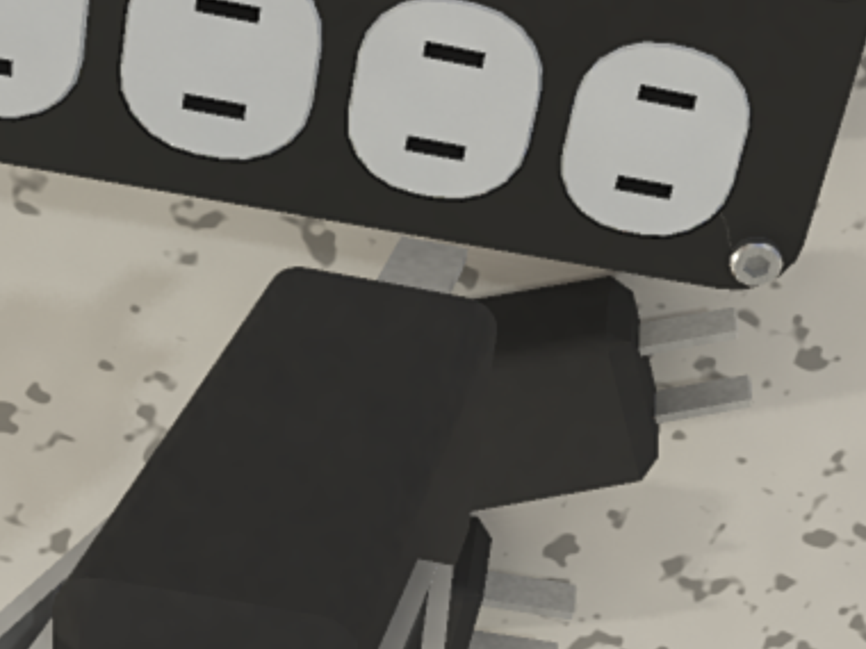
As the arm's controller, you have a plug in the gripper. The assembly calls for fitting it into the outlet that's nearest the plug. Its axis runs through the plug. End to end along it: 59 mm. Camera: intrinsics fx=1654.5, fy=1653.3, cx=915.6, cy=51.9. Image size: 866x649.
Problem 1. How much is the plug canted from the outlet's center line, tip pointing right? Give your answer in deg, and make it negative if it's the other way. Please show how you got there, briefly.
Tip at (428, 302)
30 mm back along its center line: (326, 503)
If it were straight, that would be at (376, 511)
The difference has a component of 50.5 px left
At about 12.91 px/mm, that's 50.5 / 12.91 = 3.9 mm
Its back end leans asin(3.9 / 30) = 7° that way, so its tip points right
Answer: 7

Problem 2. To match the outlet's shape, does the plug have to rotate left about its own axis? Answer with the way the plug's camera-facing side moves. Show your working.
Across its tip, its midline runs from (395, 296) to (460, 308)
Matched to the outlet, that would run from (395, 295) to (460, 310)
So it's rolled about 4° left
Answer: No

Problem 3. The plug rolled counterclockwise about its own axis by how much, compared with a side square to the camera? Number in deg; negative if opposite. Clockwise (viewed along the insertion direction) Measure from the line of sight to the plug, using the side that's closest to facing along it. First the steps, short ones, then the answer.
Across its tip, its midline runs from (395, 296) to (460, 308)
Square to the camera, that would run from (397, 289) to (458, 316)
So it's rolled about 16° counterclockwise
Answer: 16
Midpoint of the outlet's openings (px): (444, 102)
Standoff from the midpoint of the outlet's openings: 40.7 mm
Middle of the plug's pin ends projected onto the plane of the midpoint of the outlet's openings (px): (475, 111)
